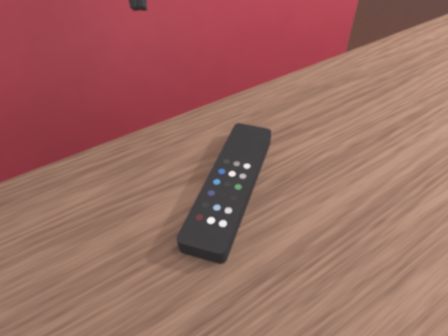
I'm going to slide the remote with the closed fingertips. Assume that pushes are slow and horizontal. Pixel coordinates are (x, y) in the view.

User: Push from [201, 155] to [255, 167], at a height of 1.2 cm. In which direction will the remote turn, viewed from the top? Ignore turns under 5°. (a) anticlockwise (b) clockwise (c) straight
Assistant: b
